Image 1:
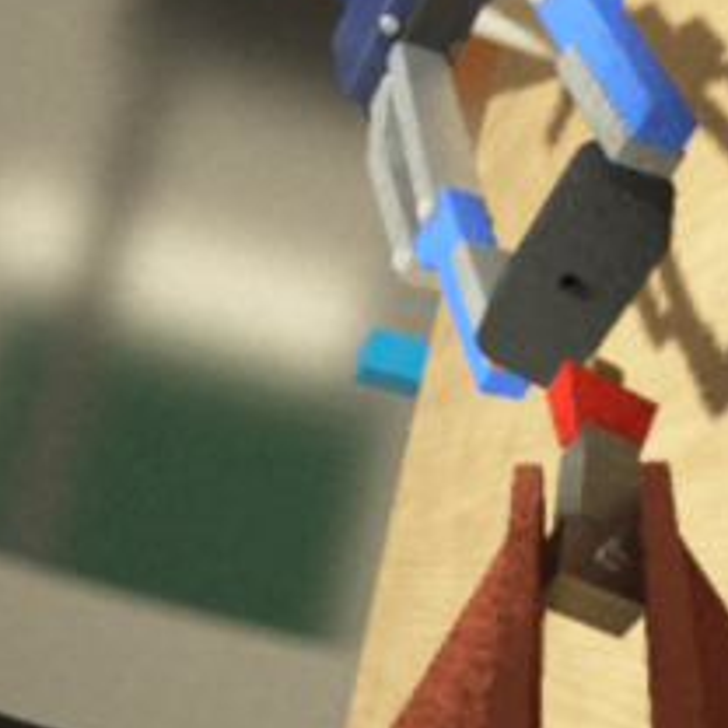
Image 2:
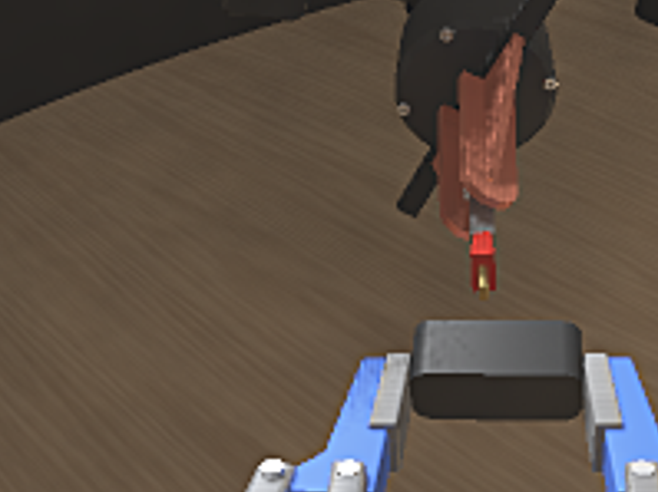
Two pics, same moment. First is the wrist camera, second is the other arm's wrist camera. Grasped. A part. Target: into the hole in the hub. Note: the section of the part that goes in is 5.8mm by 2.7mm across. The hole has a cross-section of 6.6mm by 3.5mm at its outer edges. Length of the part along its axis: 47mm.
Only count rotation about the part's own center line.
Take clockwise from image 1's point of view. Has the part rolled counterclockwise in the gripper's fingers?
No
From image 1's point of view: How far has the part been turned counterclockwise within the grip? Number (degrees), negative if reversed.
-31
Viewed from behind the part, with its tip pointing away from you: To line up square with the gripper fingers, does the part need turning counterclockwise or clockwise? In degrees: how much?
31° counterclockwise
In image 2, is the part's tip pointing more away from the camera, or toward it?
Toward
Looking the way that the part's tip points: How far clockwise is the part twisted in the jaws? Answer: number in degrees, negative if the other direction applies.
31
